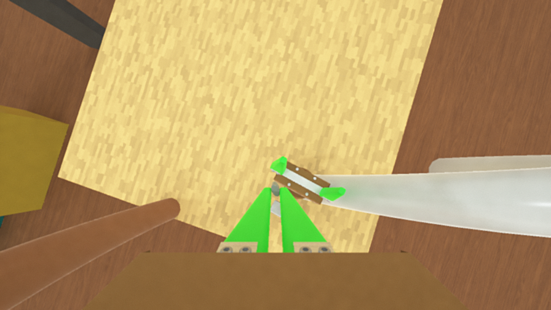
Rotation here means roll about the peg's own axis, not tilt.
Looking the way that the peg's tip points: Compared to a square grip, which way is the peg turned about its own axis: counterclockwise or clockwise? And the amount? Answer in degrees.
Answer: counterclockwise, 24°
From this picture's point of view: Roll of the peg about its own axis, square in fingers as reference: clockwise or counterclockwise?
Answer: counterclockwise
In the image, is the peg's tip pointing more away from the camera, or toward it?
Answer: away
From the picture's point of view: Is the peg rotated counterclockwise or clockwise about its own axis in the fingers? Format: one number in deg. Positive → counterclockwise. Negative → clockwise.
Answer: +24
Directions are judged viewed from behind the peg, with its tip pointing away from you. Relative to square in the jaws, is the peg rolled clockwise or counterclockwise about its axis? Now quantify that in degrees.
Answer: counterclockwise, 24°
